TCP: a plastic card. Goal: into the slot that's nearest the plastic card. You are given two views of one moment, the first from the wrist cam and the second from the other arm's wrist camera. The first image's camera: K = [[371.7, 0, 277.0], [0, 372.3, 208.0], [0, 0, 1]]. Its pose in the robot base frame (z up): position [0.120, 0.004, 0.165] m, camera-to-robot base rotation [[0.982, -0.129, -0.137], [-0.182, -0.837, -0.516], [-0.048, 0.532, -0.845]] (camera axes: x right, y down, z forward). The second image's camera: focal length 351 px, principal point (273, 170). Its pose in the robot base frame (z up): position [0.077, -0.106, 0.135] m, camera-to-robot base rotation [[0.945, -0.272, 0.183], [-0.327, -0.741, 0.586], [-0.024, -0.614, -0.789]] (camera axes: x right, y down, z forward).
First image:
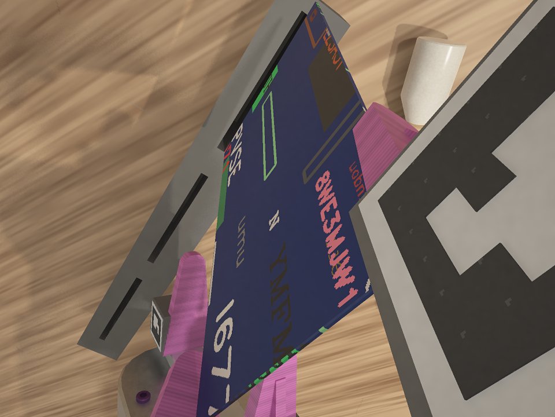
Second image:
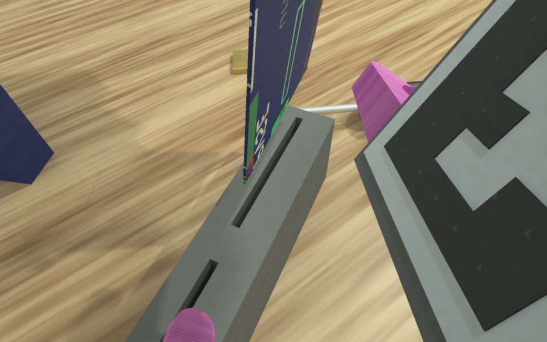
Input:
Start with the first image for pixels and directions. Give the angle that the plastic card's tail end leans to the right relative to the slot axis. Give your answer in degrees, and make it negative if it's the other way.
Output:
+5

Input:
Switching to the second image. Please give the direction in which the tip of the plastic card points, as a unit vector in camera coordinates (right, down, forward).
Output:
[-0.09, 0.47, 0.88]

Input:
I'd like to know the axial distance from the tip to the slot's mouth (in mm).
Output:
17.8 mm

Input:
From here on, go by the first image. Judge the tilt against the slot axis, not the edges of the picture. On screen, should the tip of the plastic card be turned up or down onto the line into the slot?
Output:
down

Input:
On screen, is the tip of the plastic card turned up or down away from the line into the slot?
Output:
up

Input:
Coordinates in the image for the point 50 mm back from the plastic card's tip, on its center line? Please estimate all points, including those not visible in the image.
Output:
(269, 193)

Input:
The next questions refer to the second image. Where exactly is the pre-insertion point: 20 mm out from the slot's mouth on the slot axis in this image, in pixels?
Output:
(269, 128)

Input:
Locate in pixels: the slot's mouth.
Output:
(271, 165)

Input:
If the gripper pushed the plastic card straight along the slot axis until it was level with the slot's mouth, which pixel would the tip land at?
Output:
(278, 154)

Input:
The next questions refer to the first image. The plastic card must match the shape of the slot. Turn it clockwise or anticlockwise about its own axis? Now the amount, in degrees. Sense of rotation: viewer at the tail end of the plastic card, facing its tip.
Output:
clockwise, 2°

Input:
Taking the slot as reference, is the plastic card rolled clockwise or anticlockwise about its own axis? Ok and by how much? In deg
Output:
anticlockwise, 2°

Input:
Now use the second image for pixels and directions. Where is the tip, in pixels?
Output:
(277, 120)

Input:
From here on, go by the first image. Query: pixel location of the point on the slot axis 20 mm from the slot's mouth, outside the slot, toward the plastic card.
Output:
(253, 105)

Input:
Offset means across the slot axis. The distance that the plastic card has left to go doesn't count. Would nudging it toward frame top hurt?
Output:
Yes

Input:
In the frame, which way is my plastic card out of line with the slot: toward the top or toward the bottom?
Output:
top

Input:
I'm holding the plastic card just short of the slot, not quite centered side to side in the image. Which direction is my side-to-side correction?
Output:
Leftward.

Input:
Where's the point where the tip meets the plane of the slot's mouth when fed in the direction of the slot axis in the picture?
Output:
(269, 73)

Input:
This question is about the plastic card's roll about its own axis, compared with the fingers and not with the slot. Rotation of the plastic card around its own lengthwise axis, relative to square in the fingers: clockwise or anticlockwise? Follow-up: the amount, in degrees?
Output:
anticlockwise, 1°

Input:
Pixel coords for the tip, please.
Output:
(265, 86)

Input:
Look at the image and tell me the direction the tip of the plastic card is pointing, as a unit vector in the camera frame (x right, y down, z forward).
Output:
[-0.04, -0.68, 0.74]

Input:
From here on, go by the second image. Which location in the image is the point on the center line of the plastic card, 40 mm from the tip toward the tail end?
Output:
(294, 23)

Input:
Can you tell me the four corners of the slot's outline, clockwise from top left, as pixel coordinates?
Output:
(296, 116), (303, 119), (239, 228), (230, 224)

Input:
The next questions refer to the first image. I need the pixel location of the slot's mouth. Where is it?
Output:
(259, 88)
